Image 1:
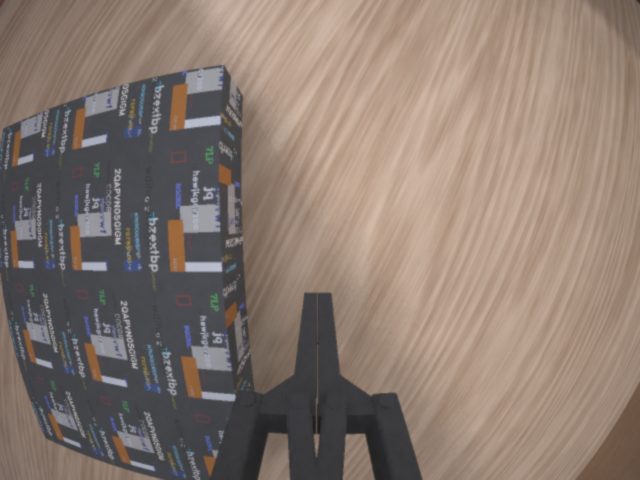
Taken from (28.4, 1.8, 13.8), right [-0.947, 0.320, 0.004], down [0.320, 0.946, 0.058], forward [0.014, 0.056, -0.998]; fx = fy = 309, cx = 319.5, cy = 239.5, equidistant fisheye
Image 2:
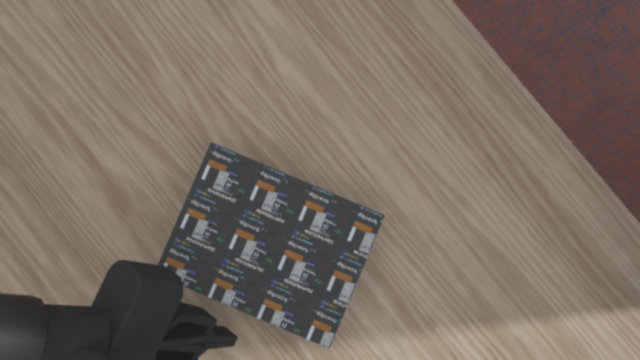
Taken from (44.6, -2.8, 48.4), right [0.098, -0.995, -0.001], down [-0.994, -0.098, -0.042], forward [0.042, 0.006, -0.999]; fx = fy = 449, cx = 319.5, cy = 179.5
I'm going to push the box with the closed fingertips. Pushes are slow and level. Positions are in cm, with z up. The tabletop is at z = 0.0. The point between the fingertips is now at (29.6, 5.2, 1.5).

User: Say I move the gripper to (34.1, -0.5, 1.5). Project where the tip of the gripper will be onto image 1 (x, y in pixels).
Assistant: (176, 215)

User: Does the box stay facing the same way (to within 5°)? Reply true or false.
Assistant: false
